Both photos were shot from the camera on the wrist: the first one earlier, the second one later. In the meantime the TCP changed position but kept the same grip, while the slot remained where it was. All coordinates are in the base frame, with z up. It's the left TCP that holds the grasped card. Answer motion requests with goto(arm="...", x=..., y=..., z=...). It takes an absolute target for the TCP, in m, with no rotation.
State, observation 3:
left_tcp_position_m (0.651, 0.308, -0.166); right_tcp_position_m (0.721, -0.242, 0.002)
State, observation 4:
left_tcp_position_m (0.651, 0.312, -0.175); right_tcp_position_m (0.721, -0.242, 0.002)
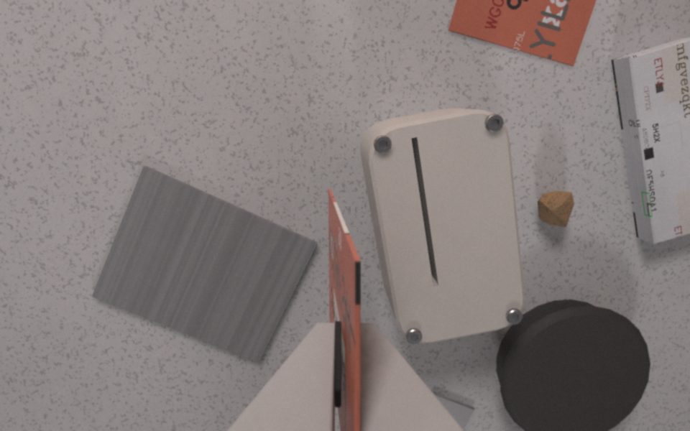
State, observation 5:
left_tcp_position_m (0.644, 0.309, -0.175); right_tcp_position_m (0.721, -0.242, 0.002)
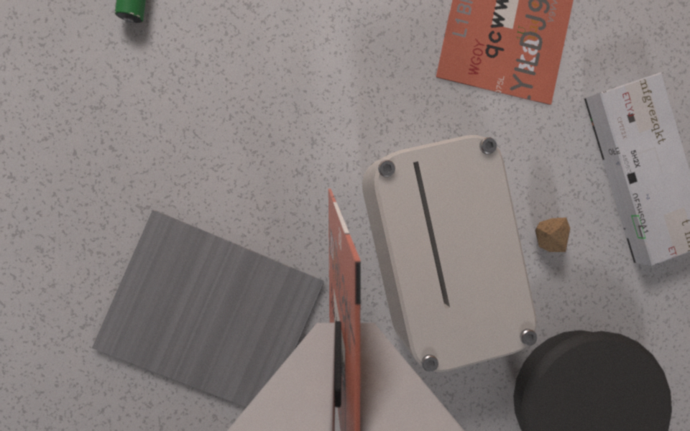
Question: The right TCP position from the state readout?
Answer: (0.721, -0.242, 0.002)
